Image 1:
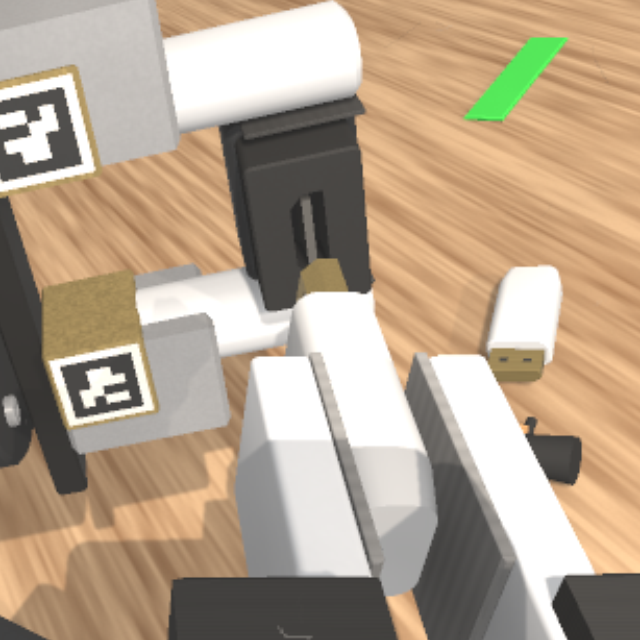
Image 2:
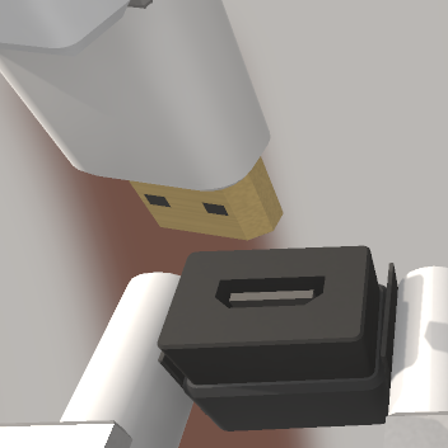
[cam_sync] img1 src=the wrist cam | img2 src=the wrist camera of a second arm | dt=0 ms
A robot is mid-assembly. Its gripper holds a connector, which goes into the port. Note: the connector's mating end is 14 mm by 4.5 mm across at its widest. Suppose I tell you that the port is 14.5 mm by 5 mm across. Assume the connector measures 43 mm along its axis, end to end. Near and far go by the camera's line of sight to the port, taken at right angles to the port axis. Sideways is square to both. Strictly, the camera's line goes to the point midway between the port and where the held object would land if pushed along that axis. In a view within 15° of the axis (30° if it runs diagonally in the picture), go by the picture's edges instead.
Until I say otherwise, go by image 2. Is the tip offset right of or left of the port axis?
left

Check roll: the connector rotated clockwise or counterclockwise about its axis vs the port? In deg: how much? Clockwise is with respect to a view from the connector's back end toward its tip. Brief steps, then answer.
Across its tip, its midline runs from (154, 211) to (275, 229)
Matched to the port, that would run from (147, 222) to (280, 218)
So it's rolled about 14° clockwise
Answer: clockwise, 14°

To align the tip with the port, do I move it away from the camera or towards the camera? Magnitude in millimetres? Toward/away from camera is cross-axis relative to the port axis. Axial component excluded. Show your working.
Image 2: tip at (214, 220), port at (269, 292)
Image 1: tip at (312, 300), port at (310, 235)
Let g be the gap along the axis, d the offset away from image 2's camera, and s the offset to the right in image 2
s ≈ -1.7 mm
In image 2 it looks 9.3 mm out along the axis: 0.68 g + 0.73 d + 0.01 s = 9.3
In image 1 it looks -2.6 mm across the axis (right is positive): 0.94 d + 0.35 s = -2.6
Solving: g = 16.0 mm, d = -2.1 mm
Answer: away, 2.1 mm
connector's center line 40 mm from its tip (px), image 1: (380, 532)
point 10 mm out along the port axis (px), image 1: (323, 273)
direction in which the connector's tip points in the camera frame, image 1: [-0.01, -0.62, 0.78]
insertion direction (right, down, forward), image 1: [-0.02, -0.61, 0.79]
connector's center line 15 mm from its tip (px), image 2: (142, 90)
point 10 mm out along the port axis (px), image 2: (243, 240)
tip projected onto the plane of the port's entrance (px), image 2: (263, 308)
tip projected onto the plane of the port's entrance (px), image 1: (292, 237)
